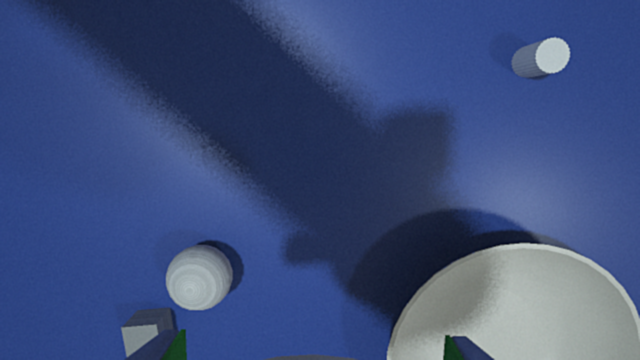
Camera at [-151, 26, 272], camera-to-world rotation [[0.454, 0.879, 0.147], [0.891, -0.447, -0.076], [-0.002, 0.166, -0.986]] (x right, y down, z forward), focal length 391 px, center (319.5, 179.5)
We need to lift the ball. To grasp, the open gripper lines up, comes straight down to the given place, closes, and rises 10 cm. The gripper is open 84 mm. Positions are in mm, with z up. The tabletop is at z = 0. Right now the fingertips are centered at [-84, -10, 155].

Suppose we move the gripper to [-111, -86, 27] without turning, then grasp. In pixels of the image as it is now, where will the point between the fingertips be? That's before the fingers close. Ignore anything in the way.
[194, 247]

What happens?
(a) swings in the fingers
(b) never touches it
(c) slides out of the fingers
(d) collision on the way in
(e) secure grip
c
